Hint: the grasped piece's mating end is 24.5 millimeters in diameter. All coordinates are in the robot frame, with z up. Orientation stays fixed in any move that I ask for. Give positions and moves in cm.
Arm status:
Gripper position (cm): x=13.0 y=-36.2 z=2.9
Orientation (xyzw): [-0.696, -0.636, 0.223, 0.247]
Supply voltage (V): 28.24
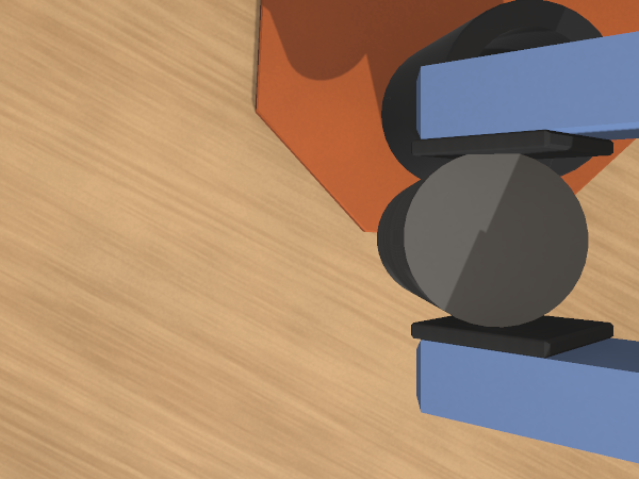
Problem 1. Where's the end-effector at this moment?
x=13.0 y=-36.2 z=2.9

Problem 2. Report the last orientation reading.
[-0.696, -0.636, 0.223, 0.247]

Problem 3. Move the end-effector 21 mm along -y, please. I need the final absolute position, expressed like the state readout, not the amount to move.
x=13.0 y=-38.3 z=2.9
